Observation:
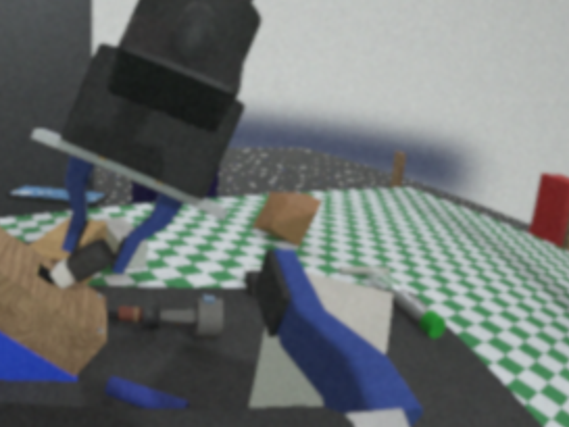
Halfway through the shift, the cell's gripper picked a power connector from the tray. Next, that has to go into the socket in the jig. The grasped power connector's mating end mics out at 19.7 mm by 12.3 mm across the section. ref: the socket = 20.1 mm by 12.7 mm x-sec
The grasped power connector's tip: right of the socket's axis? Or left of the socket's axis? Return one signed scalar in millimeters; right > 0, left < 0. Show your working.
Tip at (59, 276), socket at (46, 274)
Gap along the axis ≈ 2.7 mm
Pushed straight in, it lands at (57, 279)
Its miss has a component of 11.8 px right
Scale that way ≈ 1.6 px/mm
Offset = 11.8 / 1.6 = 7.4 mm
Final answer: 7.4
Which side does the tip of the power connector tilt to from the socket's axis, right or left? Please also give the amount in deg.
21 degrees left
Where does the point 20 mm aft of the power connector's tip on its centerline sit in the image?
(85, 262)
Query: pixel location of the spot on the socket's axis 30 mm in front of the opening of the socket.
(74, 237)
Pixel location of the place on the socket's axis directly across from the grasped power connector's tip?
(48, 271)
